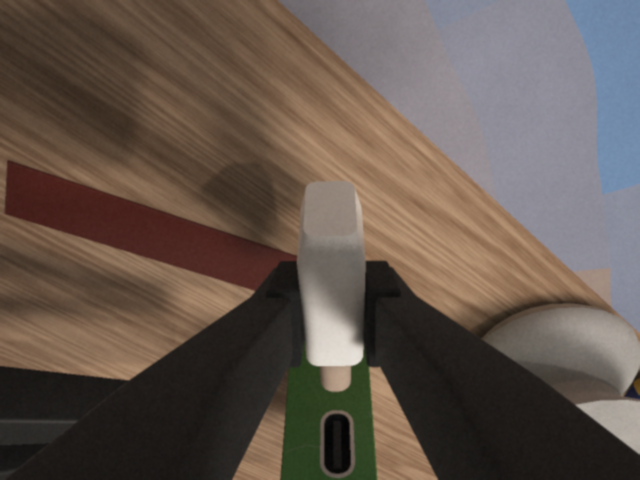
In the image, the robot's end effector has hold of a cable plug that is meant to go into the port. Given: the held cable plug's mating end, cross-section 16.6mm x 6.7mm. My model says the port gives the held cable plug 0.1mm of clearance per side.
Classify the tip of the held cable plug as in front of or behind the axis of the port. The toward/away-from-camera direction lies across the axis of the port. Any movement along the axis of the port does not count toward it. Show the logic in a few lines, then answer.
Tip at (335, 360), port at (337, 442)
Gap along the axis ≈ 29.6 mm
Pushed straight in, it lands at (336, 430)
Its miss has a component of 11.8 px away from the viewer
Scale that way ≈ 3.53 px/mm
Offset = 11.8 / 3.53 = 3.3 mm
So: Behind

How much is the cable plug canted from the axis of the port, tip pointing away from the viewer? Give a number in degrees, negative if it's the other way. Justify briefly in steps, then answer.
Tip at (335, 360)
30 mm back along its center line: (332, 267)
If it were straight, that would be at (334, 261)
The difference has a component of 5.5 px toward the viewer
At about 3.48 px/mm, that's 5.5 / 3.48 = 1.6 mm
Its rear end leans asin(1.6 / 30) = 3° that way, so its tip points away from the viewer
So: 3

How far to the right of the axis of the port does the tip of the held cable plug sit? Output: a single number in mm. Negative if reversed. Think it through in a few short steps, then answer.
Tip at (335, 360), port at (337, 442)
Gap along the axis ≈ 29.6 mm
Pushed straight in, it lands at (336, 430)
Its miss has a component of 0.7 px to the left
Scale that way ≈ 3.81 px/mm
Offset = 0.7 / 3.81 = 0.2 mm
So: -0.2
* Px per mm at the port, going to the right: 3.8
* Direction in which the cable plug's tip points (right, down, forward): [0.03, 0.74, 0.67]
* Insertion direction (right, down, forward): [0.02, 0.78, 0.63]
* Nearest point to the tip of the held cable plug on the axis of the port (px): (336, 372)
